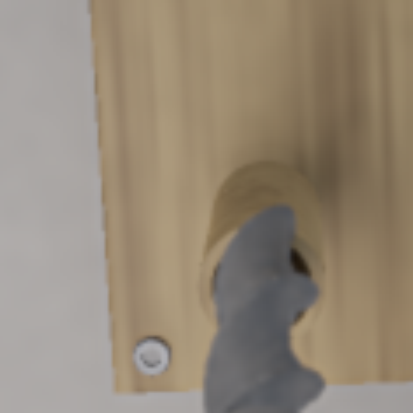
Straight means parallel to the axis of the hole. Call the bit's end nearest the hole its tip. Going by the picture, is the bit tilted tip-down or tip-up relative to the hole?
tip-up
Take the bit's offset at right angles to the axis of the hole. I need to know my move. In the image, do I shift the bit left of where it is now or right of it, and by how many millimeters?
Left of it, 0.7 mm
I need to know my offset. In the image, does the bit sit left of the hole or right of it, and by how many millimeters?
Right of it, 0.7 mm
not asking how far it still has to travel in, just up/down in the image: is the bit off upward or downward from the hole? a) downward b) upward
b
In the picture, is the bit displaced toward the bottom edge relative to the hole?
No
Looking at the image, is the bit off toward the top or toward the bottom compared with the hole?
It's off toward the top of the image.
